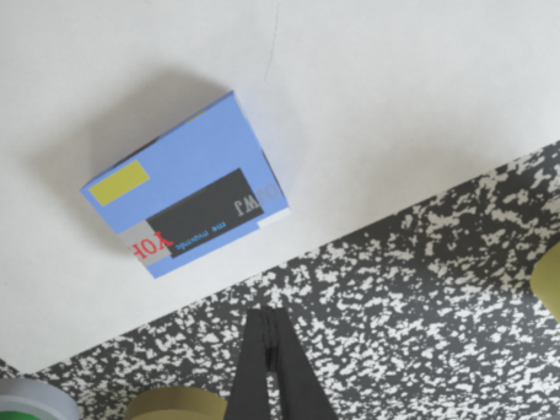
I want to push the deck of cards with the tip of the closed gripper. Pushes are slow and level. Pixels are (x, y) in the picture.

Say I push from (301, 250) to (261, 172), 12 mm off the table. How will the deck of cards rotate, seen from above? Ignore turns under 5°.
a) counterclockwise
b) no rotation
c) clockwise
a
